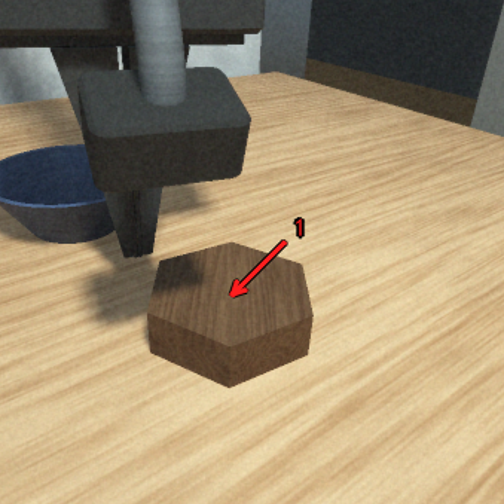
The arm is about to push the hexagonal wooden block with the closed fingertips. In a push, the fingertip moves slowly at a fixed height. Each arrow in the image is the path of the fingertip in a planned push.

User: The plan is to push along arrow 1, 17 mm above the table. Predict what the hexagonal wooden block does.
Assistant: It slides along with almost no turn.
